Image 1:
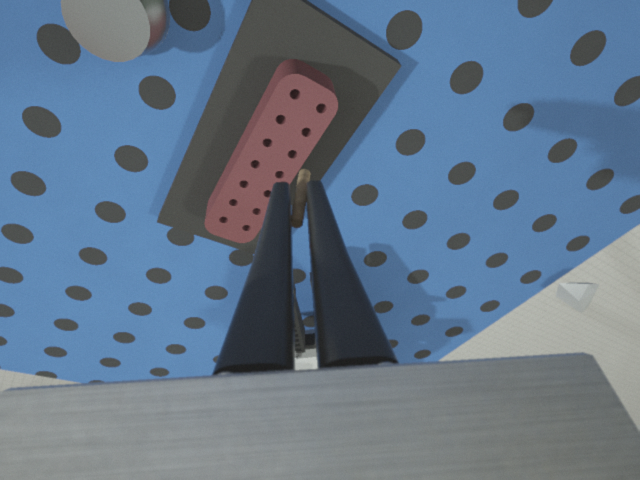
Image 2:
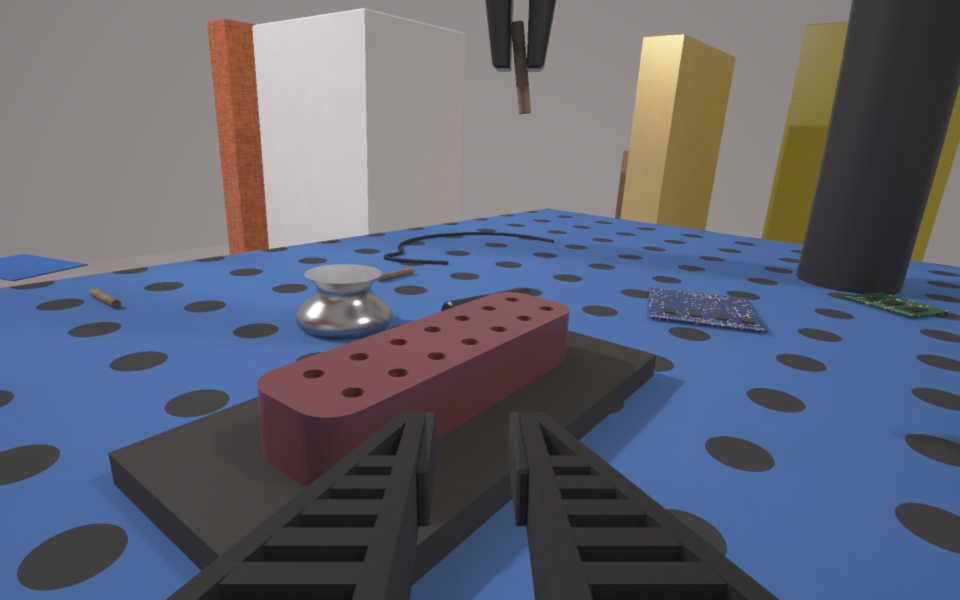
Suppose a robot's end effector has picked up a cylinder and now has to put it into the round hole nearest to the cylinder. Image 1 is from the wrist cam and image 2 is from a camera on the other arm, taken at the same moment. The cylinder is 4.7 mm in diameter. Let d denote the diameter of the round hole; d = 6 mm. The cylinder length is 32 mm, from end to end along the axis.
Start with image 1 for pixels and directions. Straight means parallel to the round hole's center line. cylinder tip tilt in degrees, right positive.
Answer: 9
